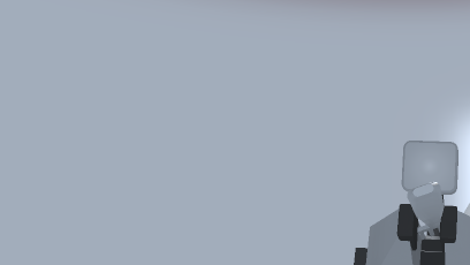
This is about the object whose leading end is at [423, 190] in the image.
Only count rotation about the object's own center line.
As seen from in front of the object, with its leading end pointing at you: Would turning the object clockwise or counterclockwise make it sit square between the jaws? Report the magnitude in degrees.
22° clockwise
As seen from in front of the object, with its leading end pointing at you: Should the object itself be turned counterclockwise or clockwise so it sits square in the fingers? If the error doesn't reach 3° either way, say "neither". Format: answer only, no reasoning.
Clockwise
